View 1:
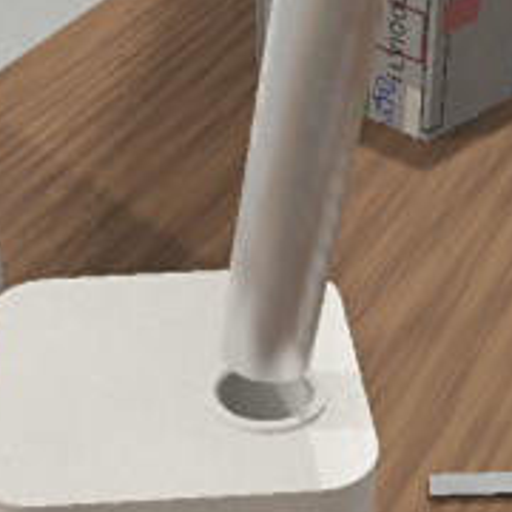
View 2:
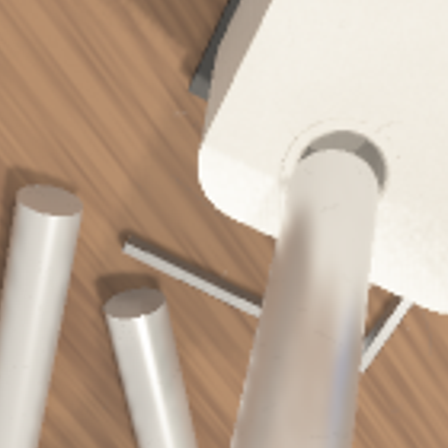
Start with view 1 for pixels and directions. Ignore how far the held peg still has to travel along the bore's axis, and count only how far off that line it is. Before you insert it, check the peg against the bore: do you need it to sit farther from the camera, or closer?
Farther
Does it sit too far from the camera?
No.
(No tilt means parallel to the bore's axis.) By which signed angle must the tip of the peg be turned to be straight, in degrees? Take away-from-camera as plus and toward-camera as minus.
-2°
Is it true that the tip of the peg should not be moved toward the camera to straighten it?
No
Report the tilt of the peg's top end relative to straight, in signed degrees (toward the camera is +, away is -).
+2°
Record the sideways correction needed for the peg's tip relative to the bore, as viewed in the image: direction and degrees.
Right, 8°
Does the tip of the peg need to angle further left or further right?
Further right
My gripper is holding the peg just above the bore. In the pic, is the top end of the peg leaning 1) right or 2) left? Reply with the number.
1
